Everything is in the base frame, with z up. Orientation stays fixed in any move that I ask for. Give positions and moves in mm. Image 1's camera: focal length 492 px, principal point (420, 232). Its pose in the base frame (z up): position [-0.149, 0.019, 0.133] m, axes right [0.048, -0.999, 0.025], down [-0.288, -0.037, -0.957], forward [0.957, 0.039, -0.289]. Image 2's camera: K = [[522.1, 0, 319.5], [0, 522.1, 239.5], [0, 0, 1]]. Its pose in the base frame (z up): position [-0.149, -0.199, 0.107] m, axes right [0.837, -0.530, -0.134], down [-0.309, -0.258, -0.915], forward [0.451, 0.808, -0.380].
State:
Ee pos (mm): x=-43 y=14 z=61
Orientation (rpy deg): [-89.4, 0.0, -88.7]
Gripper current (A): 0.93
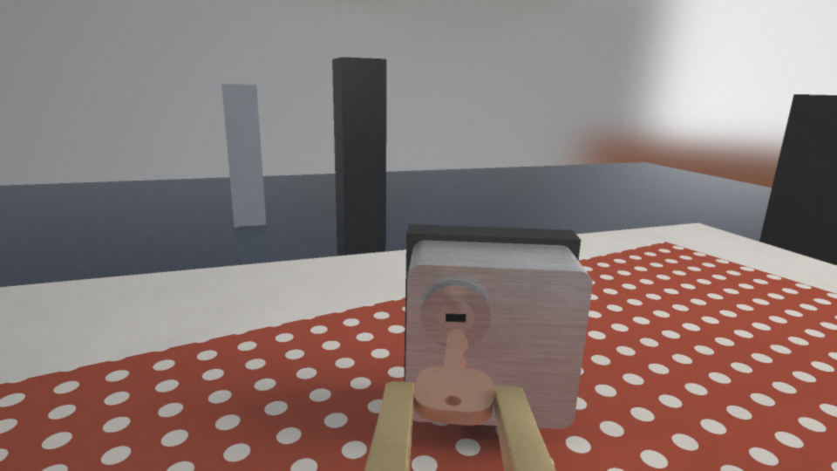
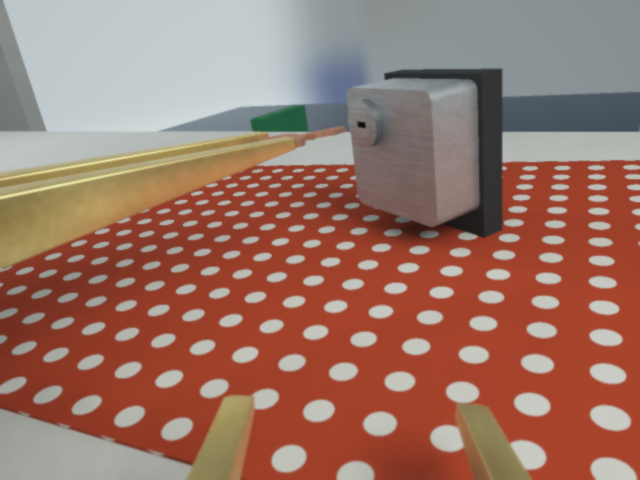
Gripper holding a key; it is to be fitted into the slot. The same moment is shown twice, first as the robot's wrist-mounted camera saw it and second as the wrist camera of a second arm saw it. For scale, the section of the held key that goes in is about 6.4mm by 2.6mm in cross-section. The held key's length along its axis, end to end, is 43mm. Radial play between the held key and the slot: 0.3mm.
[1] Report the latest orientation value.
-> [-89.4, 0.0, -88.7]
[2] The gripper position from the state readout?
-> x=-43 y=14 z=61
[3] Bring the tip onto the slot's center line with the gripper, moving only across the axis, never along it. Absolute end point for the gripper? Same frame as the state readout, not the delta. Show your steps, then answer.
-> Now at x=-43 y=14 z=61
Move by x=0 y=1 z=0
x: -43 + 0 = -43
y: 14 + 1 = 15
z: 61 + 0 = 61
So: x=-43 y=15 z=61
